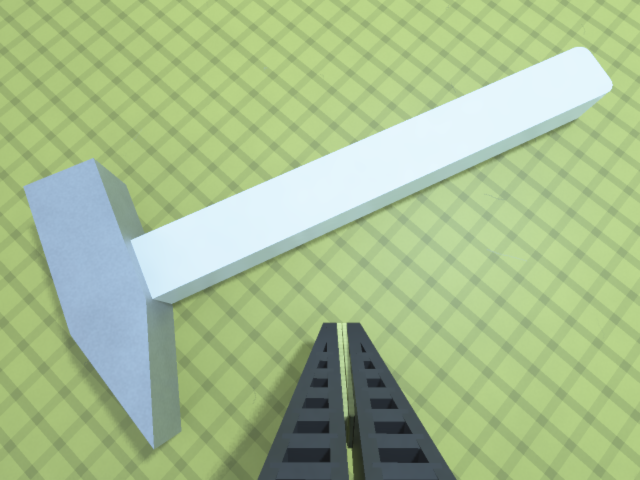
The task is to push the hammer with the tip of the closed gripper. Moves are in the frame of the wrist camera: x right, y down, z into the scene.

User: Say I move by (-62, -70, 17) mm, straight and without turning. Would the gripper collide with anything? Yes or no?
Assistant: Yes
